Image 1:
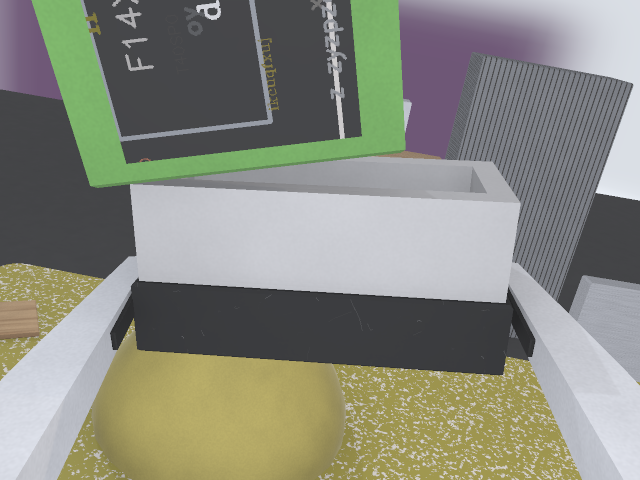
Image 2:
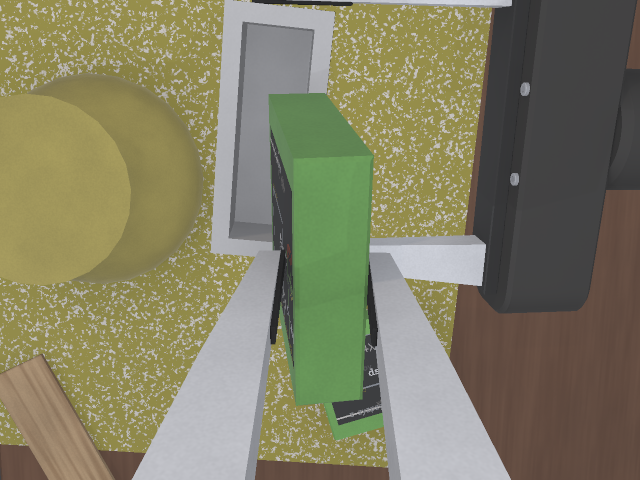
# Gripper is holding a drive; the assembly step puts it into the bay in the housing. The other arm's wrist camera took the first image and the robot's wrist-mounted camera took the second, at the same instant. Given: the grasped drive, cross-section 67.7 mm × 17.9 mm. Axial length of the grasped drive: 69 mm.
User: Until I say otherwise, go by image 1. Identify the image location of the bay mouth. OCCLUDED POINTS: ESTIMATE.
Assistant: [327, 171]
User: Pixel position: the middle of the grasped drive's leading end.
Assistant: [250, 157]
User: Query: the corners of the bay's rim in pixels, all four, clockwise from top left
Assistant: [164, 177], [193, 154], [472, 166], [487, 193]
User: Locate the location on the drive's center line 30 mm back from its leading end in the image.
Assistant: [226, 18]
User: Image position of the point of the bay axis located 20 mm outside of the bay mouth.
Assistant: [329, 88]
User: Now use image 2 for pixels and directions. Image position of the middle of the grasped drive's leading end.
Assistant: [297, 193]
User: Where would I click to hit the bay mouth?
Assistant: [269, 138]
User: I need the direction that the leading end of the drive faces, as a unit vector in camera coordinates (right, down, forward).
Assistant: [-0.16, -0.42, 0.89]
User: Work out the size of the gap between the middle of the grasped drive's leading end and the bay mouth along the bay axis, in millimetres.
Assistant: 5.6 mm
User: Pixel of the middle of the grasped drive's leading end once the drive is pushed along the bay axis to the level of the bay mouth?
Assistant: [297, 189]
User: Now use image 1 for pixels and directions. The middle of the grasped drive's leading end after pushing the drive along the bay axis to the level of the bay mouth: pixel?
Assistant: [251, 181]
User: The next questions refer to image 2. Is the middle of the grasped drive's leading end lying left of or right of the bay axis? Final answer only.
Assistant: right
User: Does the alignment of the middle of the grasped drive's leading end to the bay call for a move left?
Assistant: yes
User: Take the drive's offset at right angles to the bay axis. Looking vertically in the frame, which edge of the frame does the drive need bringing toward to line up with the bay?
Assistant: The top edge
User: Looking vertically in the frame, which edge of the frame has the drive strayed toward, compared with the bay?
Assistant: The bottom edge
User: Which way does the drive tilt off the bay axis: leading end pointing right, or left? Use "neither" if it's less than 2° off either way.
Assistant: left
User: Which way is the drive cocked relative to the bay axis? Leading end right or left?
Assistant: left
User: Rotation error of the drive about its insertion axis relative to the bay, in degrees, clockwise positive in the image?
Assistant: -6.3
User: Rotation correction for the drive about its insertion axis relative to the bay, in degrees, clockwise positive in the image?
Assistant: +6.3
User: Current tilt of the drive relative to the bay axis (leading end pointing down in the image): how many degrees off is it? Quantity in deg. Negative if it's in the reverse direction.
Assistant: -7.8
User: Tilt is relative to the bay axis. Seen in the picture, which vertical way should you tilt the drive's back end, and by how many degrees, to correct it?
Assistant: Up, 7.8°
